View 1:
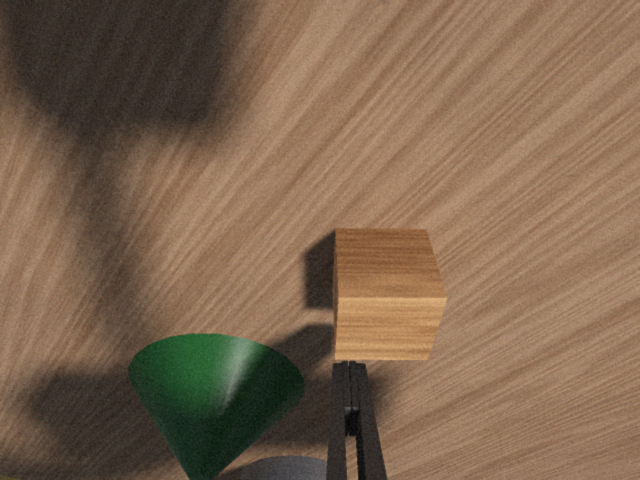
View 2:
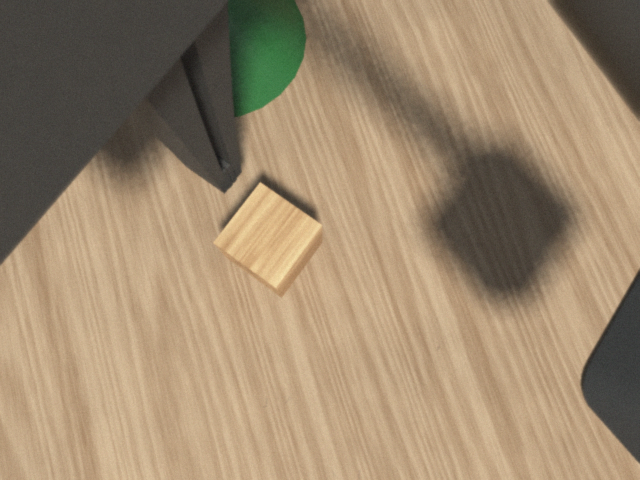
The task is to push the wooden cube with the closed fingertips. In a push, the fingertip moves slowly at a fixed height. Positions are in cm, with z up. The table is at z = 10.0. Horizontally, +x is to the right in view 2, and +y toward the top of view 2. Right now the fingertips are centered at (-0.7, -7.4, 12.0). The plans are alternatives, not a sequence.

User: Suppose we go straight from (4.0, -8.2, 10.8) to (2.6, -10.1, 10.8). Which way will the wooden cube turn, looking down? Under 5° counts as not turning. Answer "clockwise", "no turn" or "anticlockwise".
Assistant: clockwise

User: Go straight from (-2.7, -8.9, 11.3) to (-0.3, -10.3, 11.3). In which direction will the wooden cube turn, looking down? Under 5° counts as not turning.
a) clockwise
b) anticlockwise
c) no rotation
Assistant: b

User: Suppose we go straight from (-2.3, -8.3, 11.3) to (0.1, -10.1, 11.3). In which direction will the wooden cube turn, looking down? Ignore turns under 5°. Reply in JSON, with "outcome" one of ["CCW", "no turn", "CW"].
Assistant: {"outcome": "CCW"}

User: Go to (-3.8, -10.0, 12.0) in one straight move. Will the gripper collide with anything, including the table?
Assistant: No.
